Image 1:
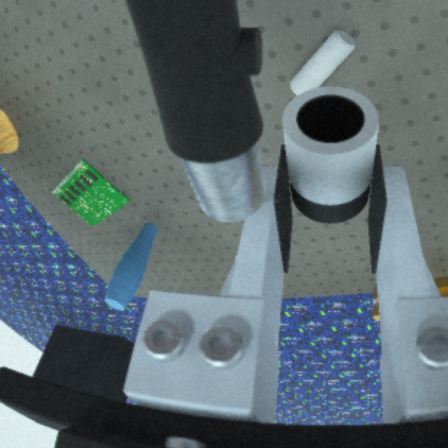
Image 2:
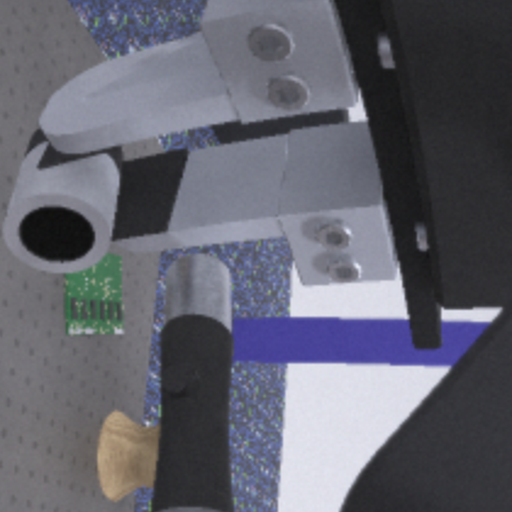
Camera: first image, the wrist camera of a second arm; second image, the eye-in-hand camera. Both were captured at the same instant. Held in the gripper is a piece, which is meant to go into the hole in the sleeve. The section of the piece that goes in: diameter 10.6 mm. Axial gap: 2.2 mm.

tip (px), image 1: [232, 194]
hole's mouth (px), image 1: [330, 117]
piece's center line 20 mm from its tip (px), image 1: [204, 97]
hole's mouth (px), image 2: [56, 235]
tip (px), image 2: [198, 275]
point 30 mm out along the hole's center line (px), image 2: [27, 381]
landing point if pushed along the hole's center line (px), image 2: [198, 266]
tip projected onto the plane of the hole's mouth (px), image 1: [235, 202]
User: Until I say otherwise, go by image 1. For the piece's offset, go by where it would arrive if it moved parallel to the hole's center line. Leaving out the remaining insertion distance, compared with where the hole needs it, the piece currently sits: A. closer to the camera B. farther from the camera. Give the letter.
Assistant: A
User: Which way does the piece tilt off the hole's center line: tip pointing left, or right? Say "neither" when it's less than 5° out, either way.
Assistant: neither
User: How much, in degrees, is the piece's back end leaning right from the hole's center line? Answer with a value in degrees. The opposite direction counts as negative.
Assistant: 0
